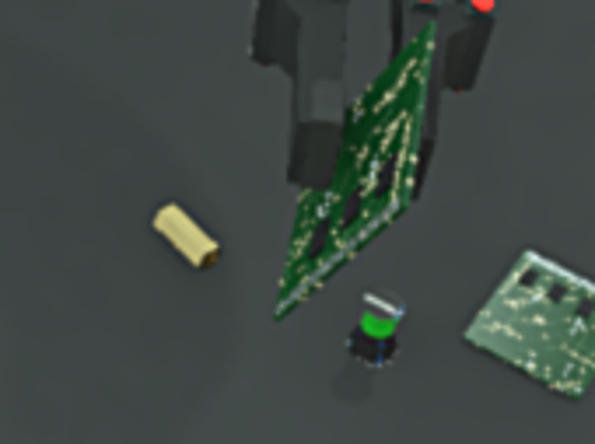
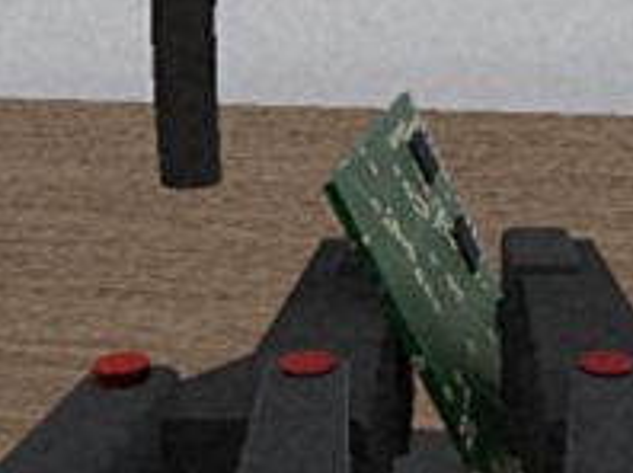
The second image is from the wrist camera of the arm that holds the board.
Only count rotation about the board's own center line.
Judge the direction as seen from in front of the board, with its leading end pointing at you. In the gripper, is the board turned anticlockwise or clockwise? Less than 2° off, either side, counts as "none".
clockwise
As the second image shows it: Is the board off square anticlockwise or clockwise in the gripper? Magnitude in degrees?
25° anticlockwise
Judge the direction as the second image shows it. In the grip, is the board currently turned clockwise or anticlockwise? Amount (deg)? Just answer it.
25° anticlockwise
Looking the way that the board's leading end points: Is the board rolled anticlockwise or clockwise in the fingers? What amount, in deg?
25° anticlockwise
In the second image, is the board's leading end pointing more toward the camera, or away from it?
away
